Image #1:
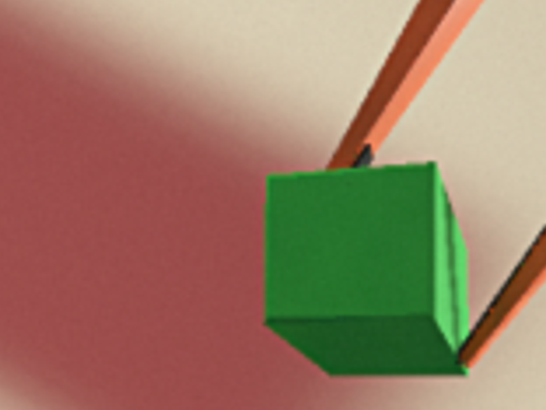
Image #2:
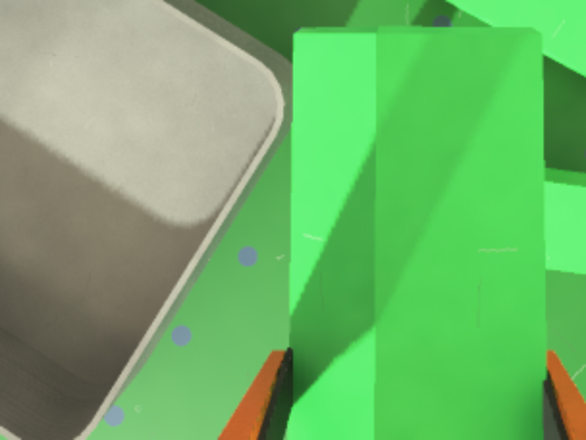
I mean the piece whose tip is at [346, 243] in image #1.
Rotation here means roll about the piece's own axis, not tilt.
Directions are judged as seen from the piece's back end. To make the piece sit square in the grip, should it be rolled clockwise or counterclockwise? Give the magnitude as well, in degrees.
Counterclockwise, 31°
